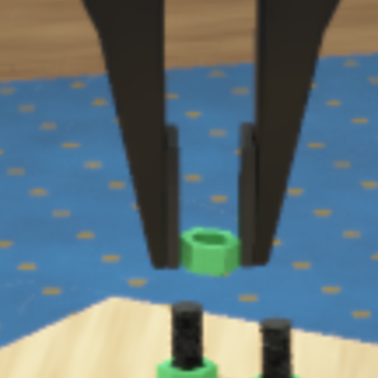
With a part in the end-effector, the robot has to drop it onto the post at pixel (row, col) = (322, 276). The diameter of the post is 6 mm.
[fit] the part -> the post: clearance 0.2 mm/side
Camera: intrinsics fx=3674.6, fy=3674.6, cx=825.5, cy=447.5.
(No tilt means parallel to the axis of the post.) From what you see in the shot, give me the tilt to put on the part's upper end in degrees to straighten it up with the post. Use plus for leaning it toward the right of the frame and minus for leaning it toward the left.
-6°
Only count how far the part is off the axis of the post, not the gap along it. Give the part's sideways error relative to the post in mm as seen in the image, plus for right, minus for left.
-11.8 mm
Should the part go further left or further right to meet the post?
right
